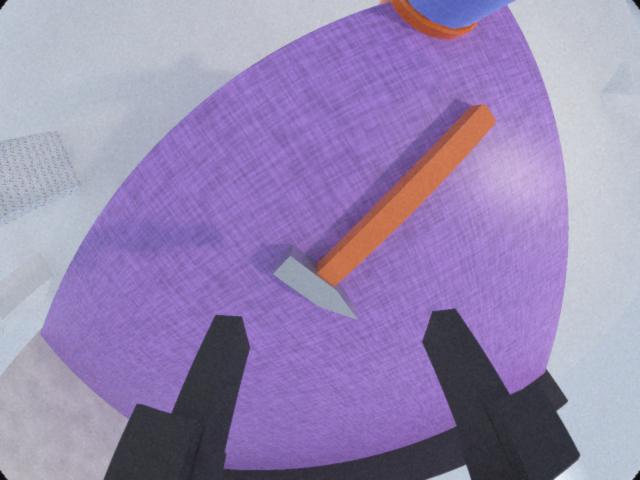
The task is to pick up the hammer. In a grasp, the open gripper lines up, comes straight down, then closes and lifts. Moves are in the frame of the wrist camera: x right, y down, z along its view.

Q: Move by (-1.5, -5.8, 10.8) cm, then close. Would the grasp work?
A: No
